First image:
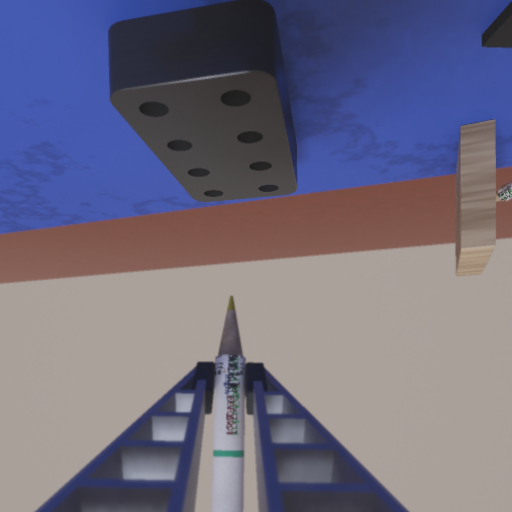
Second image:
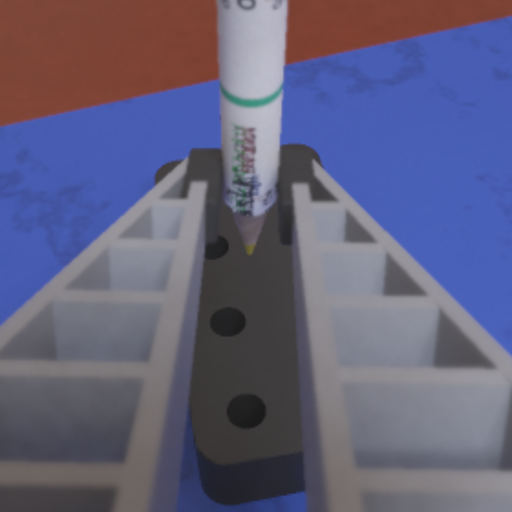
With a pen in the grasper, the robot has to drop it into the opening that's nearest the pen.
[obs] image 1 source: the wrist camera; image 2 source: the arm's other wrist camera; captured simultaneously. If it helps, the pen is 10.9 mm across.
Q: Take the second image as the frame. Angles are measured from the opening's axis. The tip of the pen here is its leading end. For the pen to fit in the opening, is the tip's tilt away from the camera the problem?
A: Yes

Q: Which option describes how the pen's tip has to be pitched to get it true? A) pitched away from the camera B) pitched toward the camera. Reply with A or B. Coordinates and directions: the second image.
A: B

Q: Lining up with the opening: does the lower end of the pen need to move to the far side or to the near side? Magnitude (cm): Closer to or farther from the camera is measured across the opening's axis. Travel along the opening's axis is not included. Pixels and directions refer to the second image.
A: Far side, 0.5 cm

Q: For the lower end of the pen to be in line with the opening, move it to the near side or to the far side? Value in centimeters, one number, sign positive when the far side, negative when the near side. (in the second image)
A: 0.5

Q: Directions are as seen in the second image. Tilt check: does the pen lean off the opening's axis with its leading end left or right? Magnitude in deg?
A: Left, 2°

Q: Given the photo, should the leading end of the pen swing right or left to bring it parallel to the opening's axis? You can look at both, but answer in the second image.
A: Right

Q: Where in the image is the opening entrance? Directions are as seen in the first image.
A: (235, 98)

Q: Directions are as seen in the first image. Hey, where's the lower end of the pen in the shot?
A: (231, 296)

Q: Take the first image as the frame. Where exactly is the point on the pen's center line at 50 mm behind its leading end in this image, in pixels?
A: (229, 433)

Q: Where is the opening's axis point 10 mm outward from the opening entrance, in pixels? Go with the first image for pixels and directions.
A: (236, 125)

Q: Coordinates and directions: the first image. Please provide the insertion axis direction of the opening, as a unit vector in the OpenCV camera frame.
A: [-0.02, -1.00, -0.03]

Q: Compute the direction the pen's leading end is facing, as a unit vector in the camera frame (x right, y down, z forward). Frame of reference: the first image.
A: [0.02, -0.99, 0.14]

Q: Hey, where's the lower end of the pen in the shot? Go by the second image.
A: (249, 252)

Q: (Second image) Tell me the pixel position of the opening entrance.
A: (246, 410)

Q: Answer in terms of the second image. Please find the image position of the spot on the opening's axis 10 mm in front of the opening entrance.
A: (245, 391)

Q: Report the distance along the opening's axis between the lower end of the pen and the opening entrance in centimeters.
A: 7.3 cm

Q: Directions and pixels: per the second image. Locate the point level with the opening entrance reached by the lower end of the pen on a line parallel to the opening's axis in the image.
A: (256, 425)

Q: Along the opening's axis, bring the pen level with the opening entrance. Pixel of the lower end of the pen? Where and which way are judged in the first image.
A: (227, 91)
